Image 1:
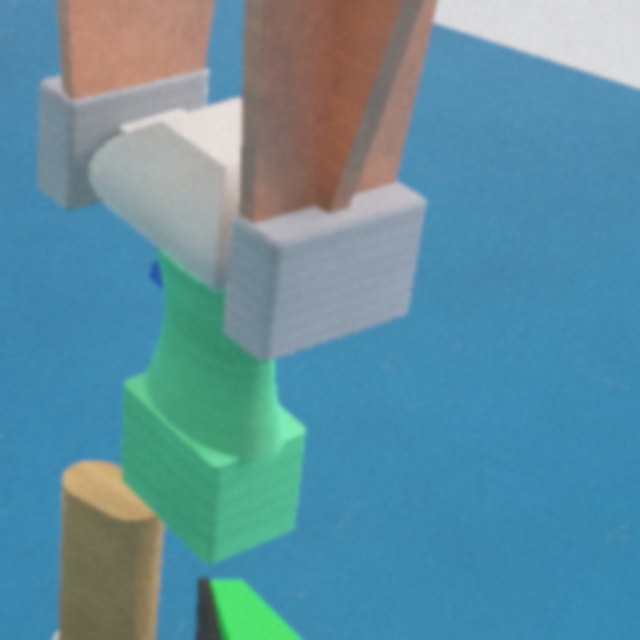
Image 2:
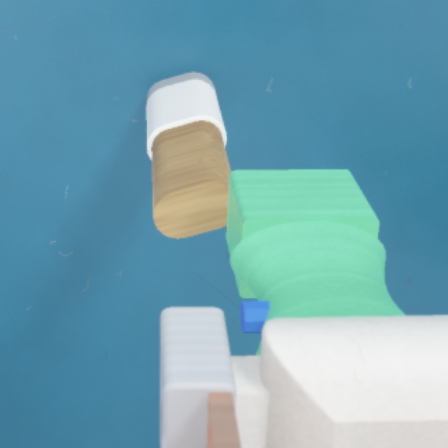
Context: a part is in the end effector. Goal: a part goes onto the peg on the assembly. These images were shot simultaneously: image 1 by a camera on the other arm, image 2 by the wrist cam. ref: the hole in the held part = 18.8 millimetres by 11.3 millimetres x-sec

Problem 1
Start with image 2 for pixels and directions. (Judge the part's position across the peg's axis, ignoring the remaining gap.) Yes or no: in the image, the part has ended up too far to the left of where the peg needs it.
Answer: No
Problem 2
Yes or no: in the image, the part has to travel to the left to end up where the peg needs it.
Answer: Yes
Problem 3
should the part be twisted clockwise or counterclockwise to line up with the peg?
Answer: counterclockwise
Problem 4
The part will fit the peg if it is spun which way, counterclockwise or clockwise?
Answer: counterclockwise
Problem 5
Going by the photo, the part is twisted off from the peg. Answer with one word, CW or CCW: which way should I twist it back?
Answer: CCW
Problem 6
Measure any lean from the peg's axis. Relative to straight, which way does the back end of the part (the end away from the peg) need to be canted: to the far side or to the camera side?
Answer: Camera side
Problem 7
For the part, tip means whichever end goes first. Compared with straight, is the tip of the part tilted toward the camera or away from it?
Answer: The tip is tilted 3° toward the camera.
